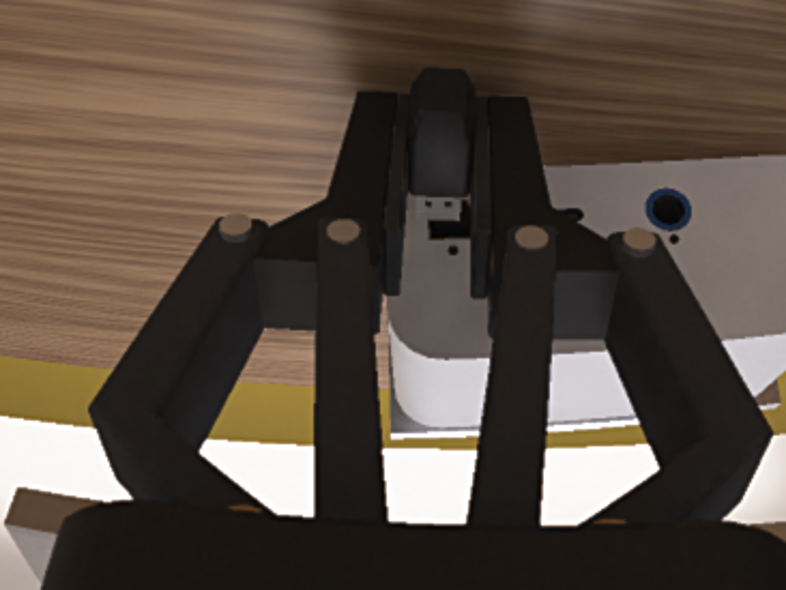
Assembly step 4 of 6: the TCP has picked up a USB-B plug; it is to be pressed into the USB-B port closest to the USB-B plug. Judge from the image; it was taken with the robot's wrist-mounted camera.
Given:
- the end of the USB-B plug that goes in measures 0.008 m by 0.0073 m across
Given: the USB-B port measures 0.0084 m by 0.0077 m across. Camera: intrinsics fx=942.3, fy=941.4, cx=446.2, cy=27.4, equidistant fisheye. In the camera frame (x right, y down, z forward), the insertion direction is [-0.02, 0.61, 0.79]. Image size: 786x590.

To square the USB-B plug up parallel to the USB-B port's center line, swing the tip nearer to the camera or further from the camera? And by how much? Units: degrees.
5 degrees further

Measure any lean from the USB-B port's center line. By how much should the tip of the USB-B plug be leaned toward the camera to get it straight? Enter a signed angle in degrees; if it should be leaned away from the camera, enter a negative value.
-5°

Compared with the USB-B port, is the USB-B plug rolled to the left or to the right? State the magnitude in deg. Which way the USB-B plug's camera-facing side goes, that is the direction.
4 degrees left
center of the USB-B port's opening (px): x=451, y=219
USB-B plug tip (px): x=438, y=203
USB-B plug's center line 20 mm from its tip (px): x=441, y=141
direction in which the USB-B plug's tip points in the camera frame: [-0.03, 0.67, 0.74]
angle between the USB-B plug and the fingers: 72 degrees
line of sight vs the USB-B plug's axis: 32 degrees
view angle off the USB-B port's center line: 26 degrees
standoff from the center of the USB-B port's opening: 7 mm
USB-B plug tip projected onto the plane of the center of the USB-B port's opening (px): x=437, y=219
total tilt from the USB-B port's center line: 5 degrees
